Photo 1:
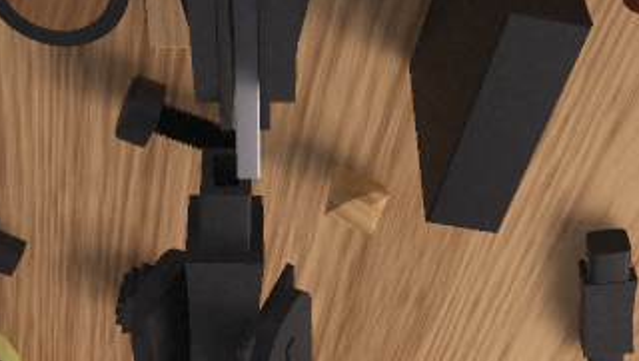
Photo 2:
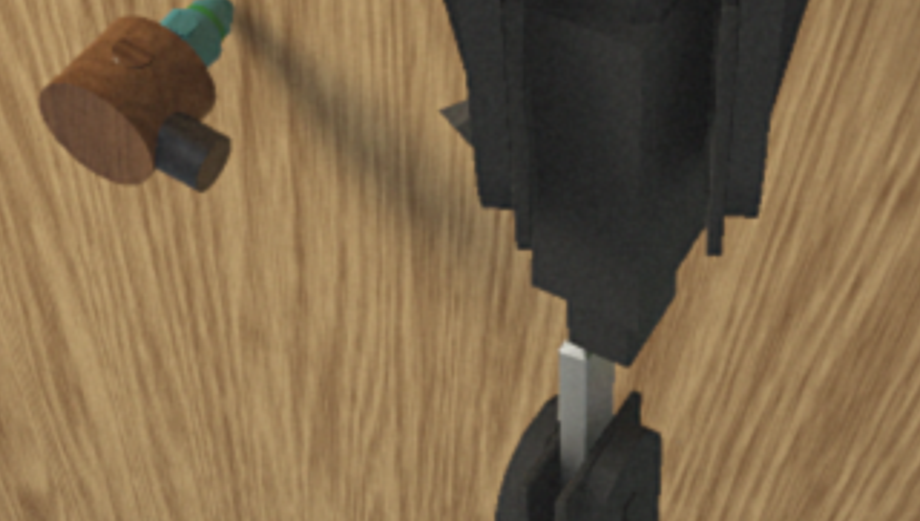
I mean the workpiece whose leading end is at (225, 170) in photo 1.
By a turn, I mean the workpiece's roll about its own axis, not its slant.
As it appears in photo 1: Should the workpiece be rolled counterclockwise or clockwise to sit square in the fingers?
Clockwise

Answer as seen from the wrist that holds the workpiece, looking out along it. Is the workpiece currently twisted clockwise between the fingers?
Yes
